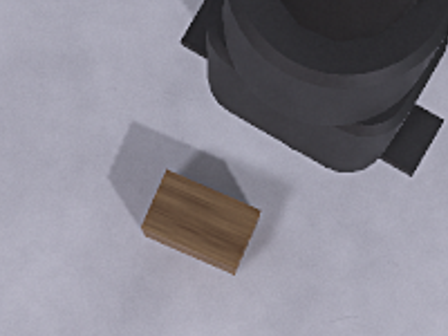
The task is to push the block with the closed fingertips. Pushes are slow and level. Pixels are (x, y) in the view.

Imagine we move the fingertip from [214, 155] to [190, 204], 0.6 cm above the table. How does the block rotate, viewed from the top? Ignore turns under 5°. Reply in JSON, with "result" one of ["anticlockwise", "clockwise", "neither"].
{"result": "anticlockwise"}
